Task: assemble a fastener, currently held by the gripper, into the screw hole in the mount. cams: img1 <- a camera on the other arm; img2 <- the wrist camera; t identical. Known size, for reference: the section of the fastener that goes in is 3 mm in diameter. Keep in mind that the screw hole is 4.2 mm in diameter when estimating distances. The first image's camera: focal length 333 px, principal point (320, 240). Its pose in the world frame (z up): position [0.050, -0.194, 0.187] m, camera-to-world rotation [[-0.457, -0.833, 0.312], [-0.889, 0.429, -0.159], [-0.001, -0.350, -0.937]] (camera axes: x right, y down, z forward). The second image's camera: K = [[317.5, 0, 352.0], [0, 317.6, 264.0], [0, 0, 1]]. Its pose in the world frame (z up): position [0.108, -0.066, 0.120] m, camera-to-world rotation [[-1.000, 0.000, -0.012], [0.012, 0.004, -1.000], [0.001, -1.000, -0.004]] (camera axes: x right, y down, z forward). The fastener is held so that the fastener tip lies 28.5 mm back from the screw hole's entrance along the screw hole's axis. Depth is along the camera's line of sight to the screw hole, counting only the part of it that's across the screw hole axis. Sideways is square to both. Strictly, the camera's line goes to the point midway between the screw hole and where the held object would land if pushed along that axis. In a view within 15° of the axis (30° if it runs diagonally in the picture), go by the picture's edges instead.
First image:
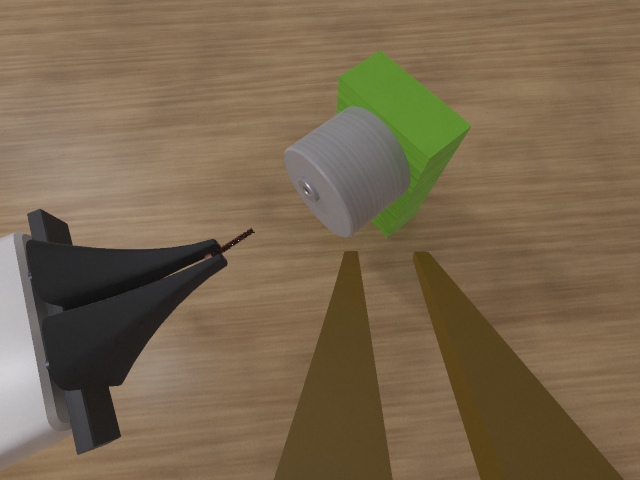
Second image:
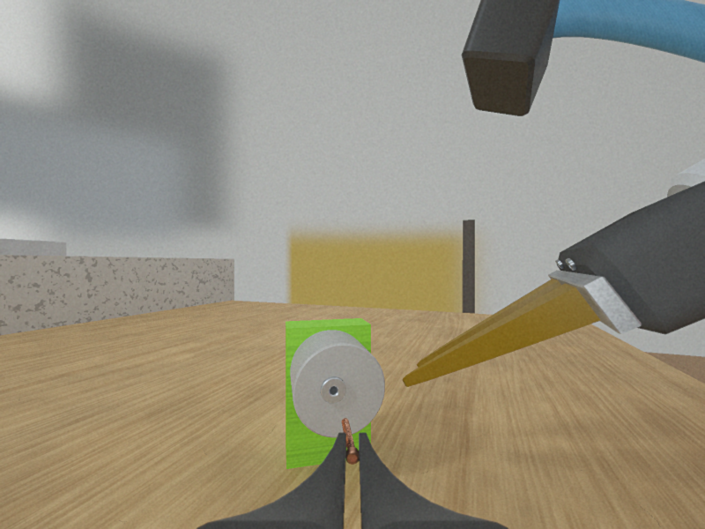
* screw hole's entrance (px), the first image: (306, 191)
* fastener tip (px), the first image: (253, 229)
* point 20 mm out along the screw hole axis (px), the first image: (269, 217)
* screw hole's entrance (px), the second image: (333, 391)
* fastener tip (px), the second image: (345, 421)
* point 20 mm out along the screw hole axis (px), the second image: (341, 409)
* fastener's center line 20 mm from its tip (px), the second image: (352, 453)
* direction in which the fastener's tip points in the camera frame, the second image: [-0.14, -0.06, 0.99]
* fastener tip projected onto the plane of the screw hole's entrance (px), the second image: (333, 392)
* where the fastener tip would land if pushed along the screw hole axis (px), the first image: (305, 191)
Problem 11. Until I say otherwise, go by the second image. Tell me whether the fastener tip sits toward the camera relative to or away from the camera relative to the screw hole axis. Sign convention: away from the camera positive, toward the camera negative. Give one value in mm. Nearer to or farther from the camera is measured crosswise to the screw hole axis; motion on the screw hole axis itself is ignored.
0.6
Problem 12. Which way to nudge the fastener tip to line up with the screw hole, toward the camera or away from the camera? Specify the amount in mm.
toward, 0.6 mm
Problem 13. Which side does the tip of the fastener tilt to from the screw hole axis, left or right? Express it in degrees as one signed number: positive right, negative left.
6
